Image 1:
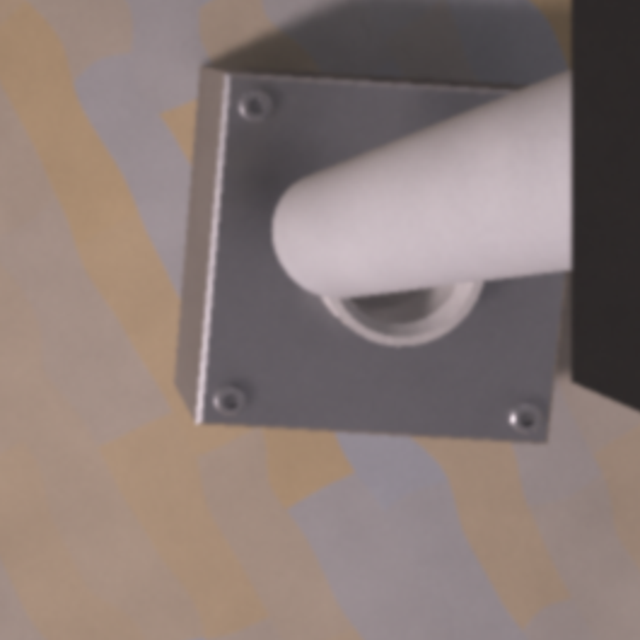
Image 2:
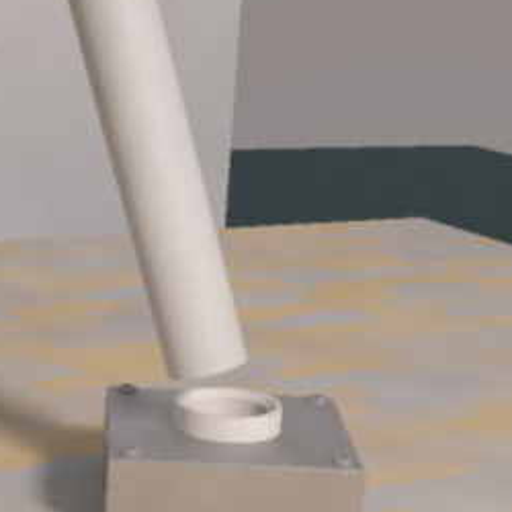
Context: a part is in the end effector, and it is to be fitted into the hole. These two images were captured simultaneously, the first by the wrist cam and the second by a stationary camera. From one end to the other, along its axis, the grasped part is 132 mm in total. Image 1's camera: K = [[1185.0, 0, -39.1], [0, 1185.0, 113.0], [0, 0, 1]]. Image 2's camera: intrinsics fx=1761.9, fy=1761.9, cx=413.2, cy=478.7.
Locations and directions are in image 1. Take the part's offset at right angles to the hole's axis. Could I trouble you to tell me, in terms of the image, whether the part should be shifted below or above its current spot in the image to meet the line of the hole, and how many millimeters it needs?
Below, 9 mm
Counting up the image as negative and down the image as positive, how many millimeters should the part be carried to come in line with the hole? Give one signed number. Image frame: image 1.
+9 mm
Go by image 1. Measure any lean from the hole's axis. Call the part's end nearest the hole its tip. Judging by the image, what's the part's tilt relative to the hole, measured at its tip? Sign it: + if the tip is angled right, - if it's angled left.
-5.1°
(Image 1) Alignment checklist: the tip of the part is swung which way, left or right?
left
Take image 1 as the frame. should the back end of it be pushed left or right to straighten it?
left
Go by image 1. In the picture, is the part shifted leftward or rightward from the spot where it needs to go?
It's shifted leftward.
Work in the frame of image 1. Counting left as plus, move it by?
-17 mm
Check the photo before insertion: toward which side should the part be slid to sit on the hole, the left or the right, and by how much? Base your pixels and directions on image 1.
The right, 17 mm
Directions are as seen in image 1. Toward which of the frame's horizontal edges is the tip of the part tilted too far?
Toward the bottom edge
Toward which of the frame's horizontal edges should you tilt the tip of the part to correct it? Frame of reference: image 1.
Toward the top edge
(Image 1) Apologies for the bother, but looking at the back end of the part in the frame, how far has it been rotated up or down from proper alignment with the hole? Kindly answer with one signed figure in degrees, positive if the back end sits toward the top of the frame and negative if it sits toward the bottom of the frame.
+17.6°
